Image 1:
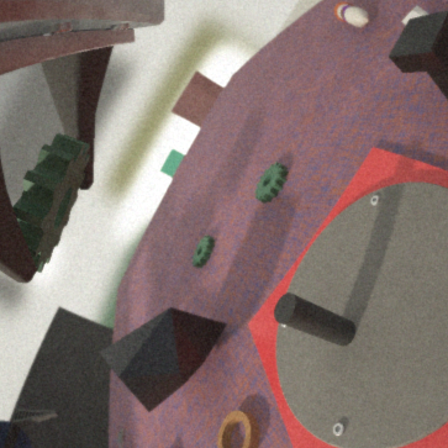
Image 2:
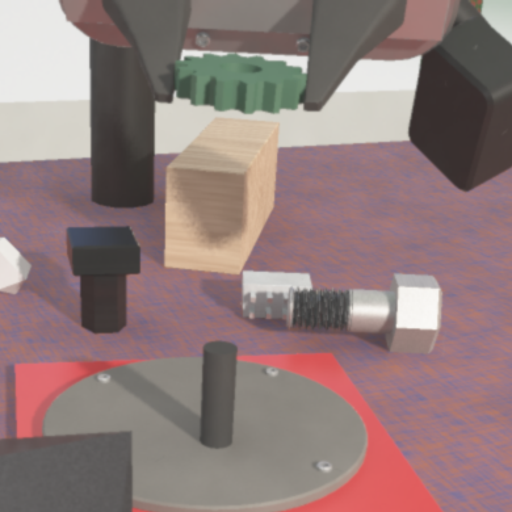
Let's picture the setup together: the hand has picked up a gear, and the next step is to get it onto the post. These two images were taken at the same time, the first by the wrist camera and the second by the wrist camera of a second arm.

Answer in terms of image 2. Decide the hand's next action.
Swing the gear's rear end 4 deg farther from the camera, pivoting on its leading end. Shift the gear 2.1 mm left and 0.8 mm closer to the camera. Then guide it straight on.
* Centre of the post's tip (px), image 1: [284, 307]
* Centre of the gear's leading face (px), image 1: [63, 208]
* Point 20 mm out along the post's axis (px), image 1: [239, 288]
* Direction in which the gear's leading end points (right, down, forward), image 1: [0.87, 0.35, 0.34]
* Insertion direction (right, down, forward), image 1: [0.84, 0.42, 0.35]
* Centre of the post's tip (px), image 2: [220, 347]
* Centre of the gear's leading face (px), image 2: [238, 96]
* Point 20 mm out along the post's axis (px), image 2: [222, 291]
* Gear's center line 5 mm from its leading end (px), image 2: [240, 79]
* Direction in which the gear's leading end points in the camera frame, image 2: [-0.07, 0.82, 0.57]
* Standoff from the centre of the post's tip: 80.6 mm
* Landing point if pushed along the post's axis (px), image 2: [226, 346]
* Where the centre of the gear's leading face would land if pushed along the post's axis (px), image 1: [286, 310]
